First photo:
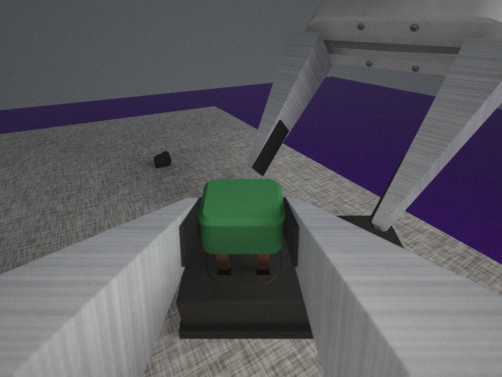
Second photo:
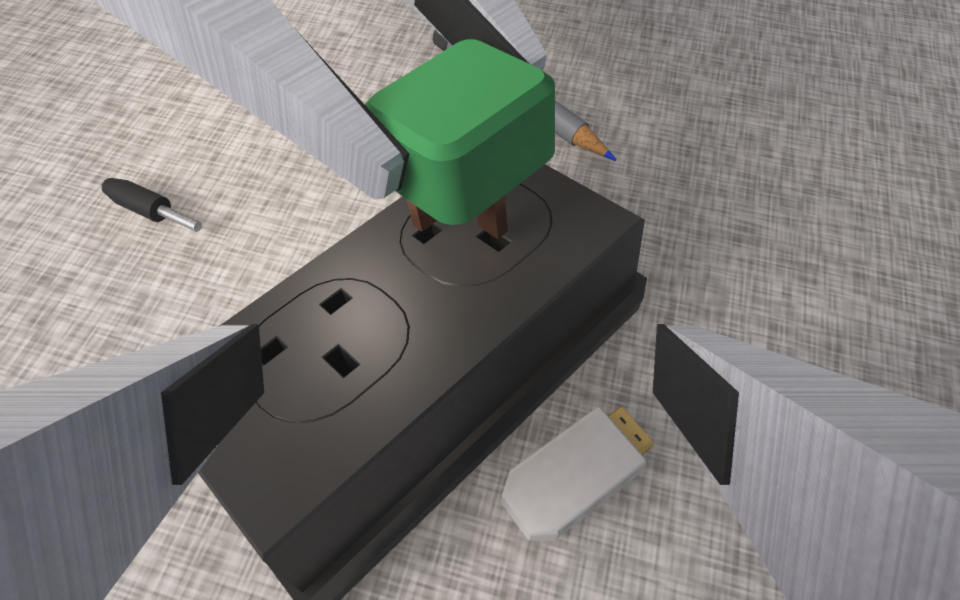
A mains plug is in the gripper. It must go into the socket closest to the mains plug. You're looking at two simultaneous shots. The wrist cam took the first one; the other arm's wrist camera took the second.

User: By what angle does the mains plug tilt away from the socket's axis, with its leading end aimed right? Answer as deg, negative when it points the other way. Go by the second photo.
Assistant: 0
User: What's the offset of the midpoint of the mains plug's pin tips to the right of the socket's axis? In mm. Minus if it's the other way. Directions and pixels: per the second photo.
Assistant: 0
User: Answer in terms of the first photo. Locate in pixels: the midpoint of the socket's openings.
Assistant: x=243, y=256
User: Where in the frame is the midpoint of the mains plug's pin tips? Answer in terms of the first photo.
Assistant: x=243, y=253
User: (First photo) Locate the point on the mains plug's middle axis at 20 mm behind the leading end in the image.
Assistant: x=242, y=230
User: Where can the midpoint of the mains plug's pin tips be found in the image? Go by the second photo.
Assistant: x=475, y=218
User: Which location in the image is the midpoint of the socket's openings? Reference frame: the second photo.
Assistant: x=475, y=226
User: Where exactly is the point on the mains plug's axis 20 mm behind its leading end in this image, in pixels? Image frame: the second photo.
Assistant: x=467, y=165
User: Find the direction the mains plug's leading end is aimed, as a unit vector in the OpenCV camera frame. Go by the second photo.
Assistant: [0.10, 0.61, 0.79]
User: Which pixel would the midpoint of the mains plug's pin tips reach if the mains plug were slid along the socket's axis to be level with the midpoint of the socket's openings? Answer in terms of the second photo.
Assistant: x=476, y=226
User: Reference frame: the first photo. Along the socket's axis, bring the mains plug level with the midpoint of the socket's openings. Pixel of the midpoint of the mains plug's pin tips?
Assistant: x=243, y=256
